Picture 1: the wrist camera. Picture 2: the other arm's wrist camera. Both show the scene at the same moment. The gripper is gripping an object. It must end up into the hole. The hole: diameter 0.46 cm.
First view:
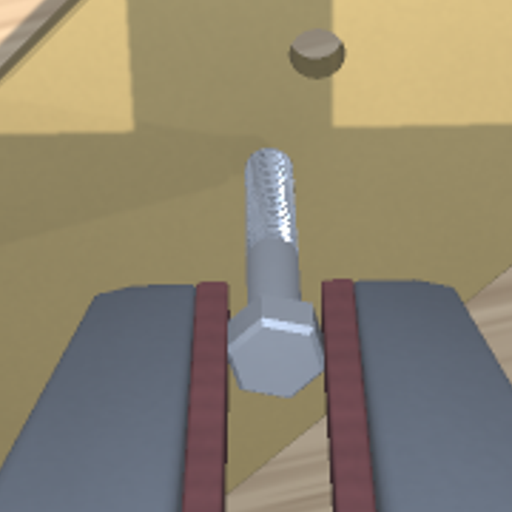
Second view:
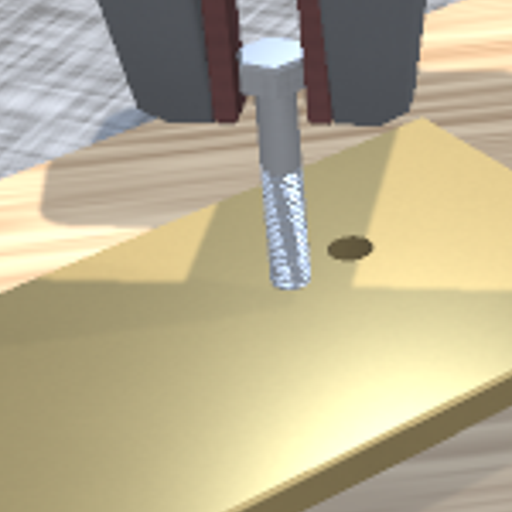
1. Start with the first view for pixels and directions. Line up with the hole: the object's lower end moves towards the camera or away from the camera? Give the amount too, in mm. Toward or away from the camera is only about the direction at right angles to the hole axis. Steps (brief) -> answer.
The first view: leading end at (269, 167), hole at (317, 54)
The second view: leading end at (290, 280), hole at (350, 248)
Let g be the gap along the axis, d the offset away from the first view's camera, and s the offset to the right in the first view
s ≈ -4.4 mm
In the first view it looks 8.9 mm out along the axis: 0.46 g + 0.89 d + 0.04 s = 8.9
In the second view it looks -2.5 mm out along the axis: 0.85 g - 0.52 d - 0.09 s = -2.5
Solving: g = 2.2 mm, d = 9.1 mm
So: Towards, 9.1 mm
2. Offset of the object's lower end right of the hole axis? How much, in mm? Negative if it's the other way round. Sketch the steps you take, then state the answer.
Leading end at (269, 167), hole at (317, 54)
Gap along the axis ≈ 2.1 mm
Pushed straight in, it lands at (268, 153)
Its miss has a component of 53.9 px left
Scale that way ≈ 12.13 px/mm
Offset = 53.9 / 12.13 = 4.4 mm
So: -4.4
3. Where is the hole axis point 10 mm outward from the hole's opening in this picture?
(322, 115)
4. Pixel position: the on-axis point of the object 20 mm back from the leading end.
(274, 319)
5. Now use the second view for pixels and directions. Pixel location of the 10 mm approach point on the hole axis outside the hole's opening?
(343, 160)
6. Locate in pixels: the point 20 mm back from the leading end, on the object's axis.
(275, 96)
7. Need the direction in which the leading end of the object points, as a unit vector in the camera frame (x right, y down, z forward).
[0.02, 0.89, 0.46]
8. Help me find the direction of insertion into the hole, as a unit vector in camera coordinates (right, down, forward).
[0.03, 0.89, 0.46]
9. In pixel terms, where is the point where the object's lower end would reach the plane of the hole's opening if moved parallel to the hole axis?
(292, 299)
